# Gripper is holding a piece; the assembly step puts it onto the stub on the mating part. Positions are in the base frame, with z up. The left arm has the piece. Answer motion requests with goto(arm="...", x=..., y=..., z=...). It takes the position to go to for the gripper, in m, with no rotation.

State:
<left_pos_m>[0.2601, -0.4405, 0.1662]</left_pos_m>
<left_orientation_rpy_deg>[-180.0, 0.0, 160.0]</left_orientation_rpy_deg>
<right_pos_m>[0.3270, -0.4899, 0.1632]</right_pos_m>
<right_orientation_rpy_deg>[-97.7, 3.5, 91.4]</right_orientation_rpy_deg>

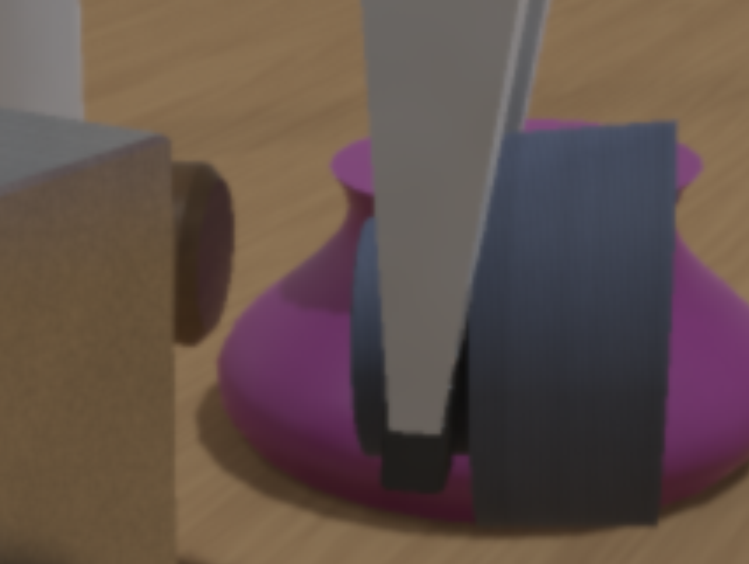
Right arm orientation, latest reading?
[-97.7, 3.5, 91.4]
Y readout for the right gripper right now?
-0.4899 m
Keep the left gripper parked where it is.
goto(arm="left", x=0.2601, y=-0.4405, z=0.1662)
